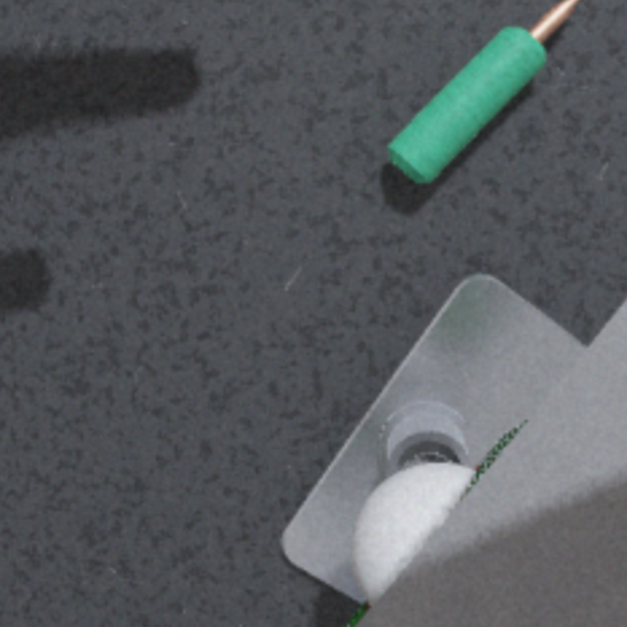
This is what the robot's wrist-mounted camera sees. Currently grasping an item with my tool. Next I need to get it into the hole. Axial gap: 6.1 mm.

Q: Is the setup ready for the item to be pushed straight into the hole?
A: Yes. It's lined up and straight, so guide it straight in.

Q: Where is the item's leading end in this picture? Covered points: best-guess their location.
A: (429, 482)

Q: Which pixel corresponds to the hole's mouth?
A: (428, 471)

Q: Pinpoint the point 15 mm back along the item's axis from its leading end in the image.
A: (433, 510)

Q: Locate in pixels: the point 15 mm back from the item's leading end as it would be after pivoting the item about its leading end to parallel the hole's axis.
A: (433, 511)

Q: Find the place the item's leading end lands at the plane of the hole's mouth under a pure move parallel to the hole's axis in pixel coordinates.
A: (428, 471)
